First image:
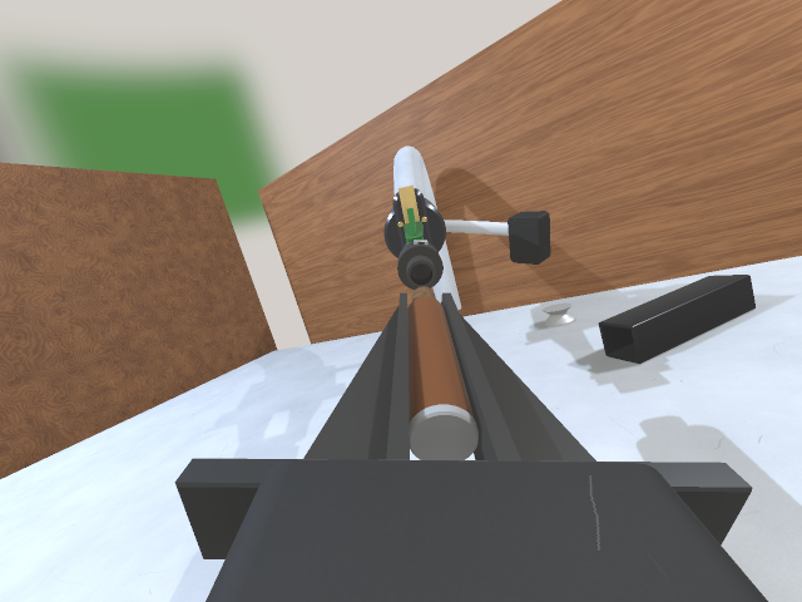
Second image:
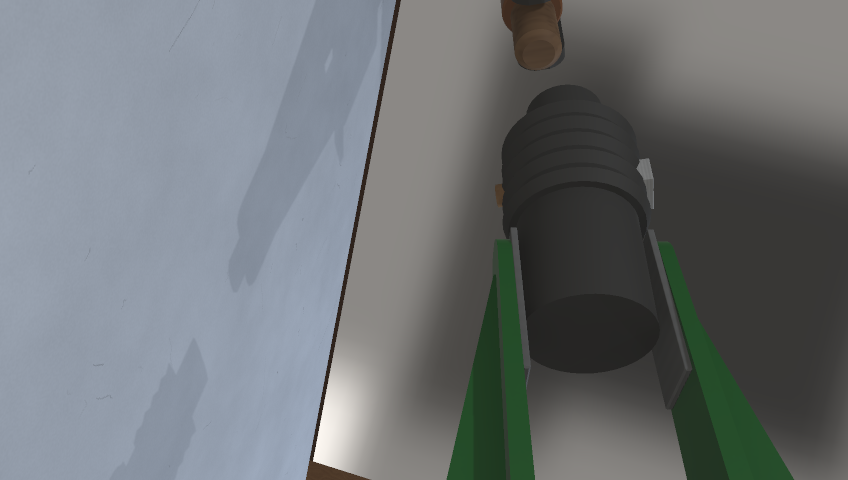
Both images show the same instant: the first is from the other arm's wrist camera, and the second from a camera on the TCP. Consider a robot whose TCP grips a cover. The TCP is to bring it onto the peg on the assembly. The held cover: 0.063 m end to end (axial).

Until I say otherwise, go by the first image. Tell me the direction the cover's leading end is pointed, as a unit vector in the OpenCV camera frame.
[-0.01, 0.34, -0.94]
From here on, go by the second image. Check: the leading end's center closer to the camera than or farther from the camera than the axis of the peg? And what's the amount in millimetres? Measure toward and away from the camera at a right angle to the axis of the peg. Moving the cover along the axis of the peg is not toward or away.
0.0 mm
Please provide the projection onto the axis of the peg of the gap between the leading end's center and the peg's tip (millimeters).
27.5 mm
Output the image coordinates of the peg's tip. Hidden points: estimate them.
(538, 54)
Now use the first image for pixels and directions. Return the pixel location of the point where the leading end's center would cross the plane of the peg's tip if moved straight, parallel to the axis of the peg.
(423, 289)
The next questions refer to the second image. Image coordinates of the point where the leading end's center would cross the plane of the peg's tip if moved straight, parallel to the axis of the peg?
(552, 51)
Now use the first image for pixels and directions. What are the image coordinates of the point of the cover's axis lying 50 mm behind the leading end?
(418, 257)
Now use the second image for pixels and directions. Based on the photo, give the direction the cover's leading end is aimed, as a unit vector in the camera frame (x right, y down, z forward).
[0.06, -0.74, 0.67]
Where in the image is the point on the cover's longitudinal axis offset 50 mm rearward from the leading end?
(582, 278)
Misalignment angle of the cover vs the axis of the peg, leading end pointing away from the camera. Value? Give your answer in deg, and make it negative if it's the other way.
-0.1
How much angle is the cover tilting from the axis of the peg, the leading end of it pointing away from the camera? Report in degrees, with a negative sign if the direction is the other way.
-0.1
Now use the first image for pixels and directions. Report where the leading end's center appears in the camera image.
(421, 274)
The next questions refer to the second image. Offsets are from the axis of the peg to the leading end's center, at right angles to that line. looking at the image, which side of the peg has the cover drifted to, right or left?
right
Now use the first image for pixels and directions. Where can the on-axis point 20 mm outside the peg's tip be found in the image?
(421, 284)
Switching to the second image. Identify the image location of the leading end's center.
(563, 115)
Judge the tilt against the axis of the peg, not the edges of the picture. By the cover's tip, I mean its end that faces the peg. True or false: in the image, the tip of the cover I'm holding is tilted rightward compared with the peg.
True
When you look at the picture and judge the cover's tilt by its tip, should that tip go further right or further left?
The tip should go further left.
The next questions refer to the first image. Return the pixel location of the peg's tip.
(423, 296)
